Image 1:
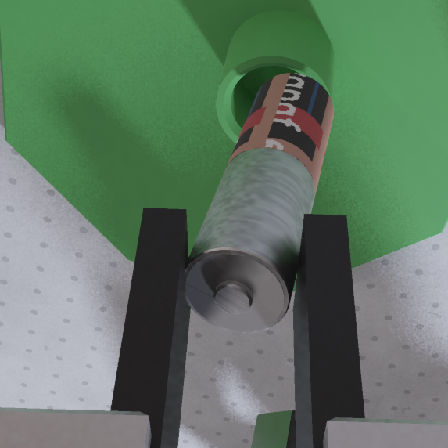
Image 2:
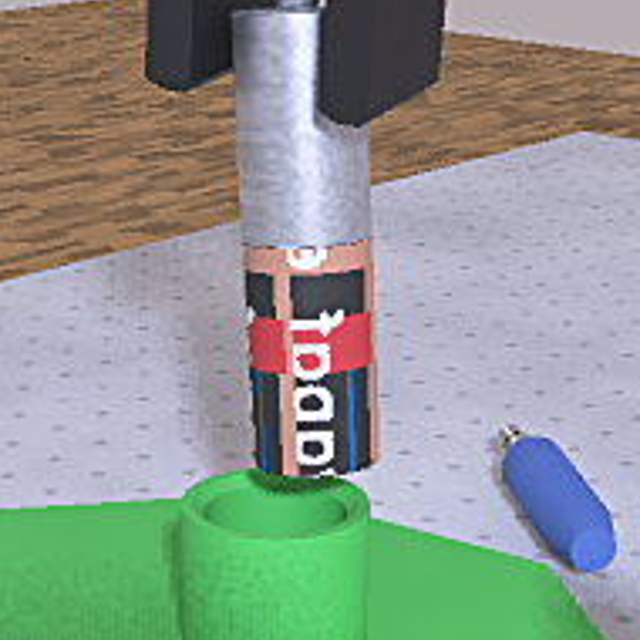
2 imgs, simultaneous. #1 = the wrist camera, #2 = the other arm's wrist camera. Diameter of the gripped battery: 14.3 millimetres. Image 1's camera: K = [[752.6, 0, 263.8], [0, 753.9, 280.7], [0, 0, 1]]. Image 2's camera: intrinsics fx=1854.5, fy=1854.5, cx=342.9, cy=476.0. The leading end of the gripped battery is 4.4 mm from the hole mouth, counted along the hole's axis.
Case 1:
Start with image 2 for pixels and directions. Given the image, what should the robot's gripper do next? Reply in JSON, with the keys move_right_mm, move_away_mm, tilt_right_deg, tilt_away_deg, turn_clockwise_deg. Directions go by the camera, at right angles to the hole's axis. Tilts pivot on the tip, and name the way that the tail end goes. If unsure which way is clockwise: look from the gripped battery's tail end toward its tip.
{"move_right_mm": -4.7, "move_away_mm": -1.1, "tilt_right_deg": 3, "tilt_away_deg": -6, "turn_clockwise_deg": 0}
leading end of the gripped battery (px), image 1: (293, 110)
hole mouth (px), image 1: (273, 109)
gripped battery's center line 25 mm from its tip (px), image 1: (269, 187)
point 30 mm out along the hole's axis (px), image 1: (258, 214)
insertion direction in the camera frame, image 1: [0.09, -0.71, 0.70]
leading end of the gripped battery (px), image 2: (317, 462)
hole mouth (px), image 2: (275, 502)
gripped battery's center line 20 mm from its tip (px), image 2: (309, 287)
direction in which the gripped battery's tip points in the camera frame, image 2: [0.04, 0.96, 0.26]
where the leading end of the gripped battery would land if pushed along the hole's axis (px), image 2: (316, 498)
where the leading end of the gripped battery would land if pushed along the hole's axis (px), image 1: (295, 96)
